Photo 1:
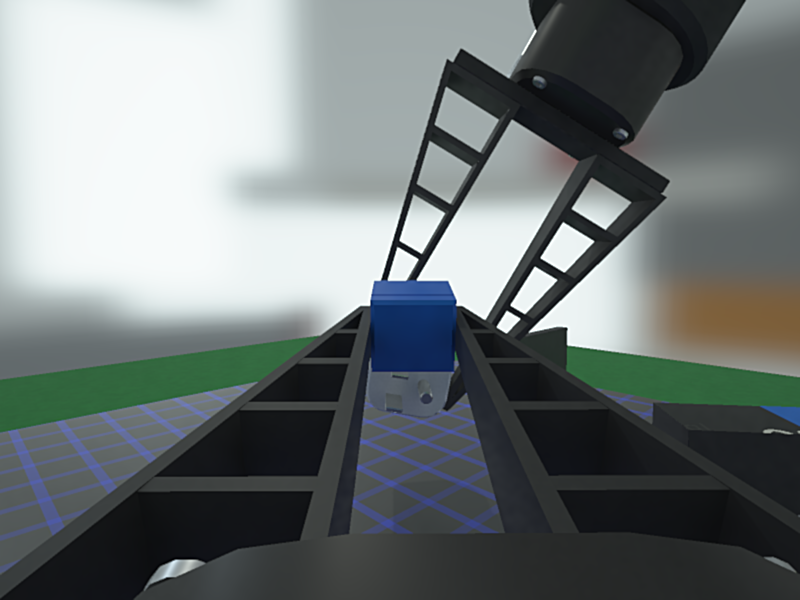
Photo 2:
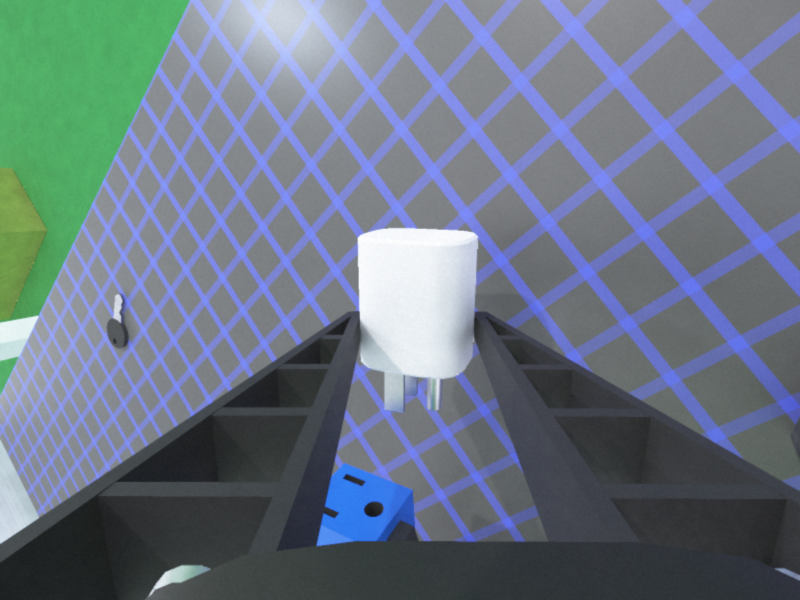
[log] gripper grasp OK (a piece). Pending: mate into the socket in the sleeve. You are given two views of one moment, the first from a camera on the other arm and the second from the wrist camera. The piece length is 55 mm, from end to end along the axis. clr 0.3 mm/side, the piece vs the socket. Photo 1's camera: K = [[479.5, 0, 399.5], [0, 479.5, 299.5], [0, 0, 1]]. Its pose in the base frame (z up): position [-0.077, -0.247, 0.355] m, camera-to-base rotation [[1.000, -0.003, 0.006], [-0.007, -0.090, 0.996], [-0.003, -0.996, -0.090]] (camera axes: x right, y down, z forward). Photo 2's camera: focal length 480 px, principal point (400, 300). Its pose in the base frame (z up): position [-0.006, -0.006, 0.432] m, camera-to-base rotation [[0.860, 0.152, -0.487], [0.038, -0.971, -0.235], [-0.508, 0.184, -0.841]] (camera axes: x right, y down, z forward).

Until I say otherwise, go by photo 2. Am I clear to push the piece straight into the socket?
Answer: No. Tilt the piece's back end 4 deg left and 7 deg closer to the camera, pivoting on its leading end. Roll it 10 deg clockwise, as seen from its back end. Shift the piece 20.3 mm left and 28.4 mm closer to the camera. Then guide it straight in.
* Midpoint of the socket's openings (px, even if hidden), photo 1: (410, 312)
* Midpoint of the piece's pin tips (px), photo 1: (410, 395)
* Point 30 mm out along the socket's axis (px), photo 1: (408, 289)
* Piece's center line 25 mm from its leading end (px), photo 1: (407, 376)
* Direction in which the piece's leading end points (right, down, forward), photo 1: [0.03, 0.13, -0.99]
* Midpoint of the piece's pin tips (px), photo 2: (416, 405)
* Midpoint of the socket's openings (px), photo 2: (355, 501)
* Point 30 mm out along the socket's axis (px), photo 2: (344, 410)
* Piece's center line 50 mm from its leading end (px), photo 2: (418, 251)
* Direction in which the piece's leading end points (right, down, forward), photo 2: [0.00, 0.97, 0.26]
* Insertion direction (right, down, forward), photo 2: [0.06, 0.92, 0.39]
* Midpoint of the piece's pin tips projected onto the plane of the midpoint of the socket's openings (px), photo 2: (417, 428)
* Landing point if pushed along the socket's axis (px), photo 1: (411, 408)
